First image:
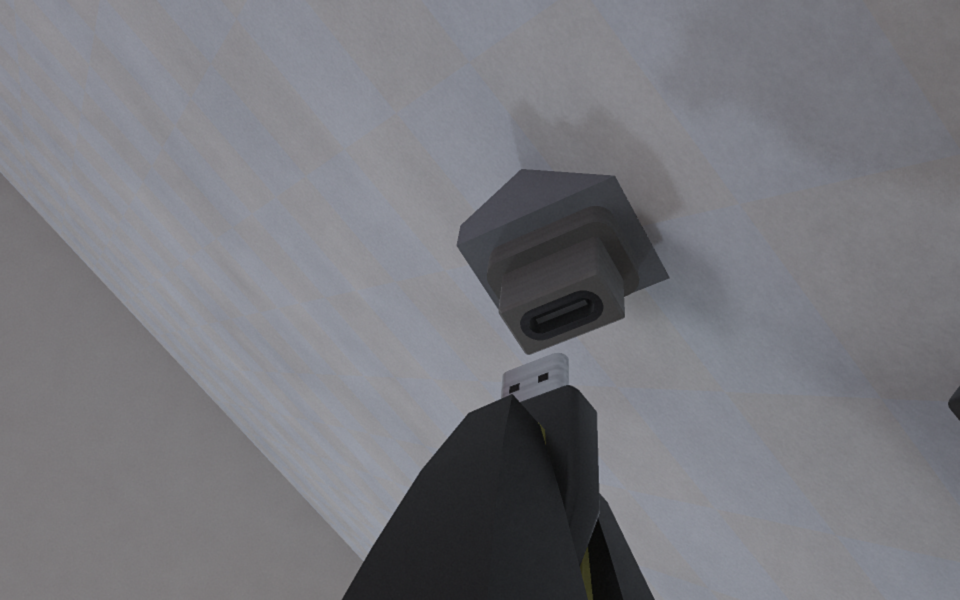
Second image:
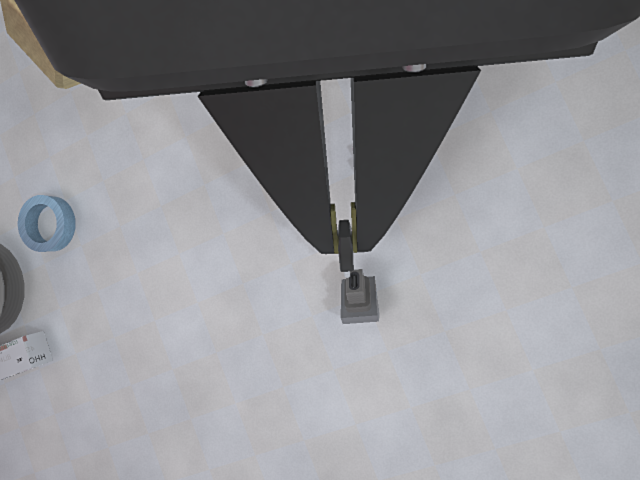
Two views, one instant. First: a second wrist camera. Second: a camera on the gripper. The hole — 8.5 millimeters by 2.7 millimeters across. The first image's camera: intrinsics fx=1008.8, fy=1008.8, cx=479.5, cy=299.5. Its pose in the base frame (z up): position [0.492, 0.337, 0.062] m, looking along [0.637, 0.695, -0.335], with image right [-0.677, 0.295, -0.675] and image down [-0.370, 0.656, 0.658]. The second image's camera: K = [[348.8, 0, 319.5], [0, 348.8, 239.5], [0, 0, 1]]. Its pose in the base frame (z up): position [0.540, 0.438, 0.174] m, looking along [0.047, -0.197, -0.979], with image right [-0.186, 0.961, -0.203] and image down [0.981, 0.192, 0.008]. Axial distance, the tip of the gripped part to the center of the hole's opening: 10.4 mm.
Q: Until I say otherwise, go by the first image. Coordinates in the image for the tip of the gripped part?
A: (535, 367)

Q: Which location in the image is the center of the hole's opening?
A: (561, 315)

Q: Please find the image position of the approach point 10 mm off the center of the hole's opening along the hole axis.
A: (559, 367)

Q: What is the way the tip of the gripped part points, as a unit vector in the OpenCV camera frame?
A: [0.06, -0.69, 0.73]

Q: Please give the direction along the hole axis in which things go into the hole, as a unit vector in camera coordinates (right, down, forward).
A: [0.08, -0.57, 0.82]

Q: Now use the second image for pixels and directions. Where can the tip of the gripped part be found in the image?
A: (346, 270)

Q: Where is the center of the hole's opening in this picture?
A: (354, 280)

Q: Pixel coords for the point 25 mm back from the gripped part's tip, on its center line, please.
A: (344, 229)

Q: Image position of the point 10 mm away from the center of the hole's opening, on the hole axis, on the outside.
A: (350, 266)

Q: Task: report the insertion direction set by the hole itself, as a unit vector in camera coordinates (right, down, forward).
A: [0.23, 0.70, 0.68]

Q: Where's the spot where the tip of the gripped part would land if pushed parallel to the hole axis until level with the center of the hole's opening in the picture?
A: (351, 285)

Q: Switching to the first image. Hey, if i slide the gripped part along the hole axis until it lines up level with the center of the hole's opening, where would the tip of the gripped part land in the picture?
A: (538, 313)

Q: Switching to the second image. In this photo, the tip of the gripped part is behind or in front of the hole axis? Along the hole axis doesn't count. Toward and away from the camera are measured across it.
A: In front

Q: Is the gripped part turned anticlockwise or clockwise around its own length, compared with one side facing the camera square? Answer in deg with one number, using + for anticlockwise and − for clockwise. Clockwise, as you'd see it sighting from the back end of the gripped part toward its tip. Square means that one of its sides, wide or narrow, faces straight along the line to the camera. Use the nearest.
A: 0

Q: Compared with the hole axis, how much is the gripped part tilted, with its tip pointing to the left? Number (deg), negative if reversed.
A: 7

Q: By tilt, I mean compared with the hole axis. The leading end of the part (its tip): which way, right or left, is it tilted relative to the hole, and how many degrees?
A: Left, 7°

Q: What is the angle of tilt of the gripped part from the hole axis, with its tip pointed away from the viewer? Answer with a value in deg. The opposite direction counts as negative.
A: 5

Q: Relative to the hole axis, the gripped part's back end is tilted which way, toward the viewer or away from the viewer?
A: Toward

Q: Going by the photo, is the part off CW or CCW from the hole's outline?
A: It's off 3° CCW.

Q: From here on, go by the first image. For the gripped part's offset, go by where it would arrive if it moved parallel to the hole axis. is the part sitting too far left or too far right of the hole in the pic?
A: too far left
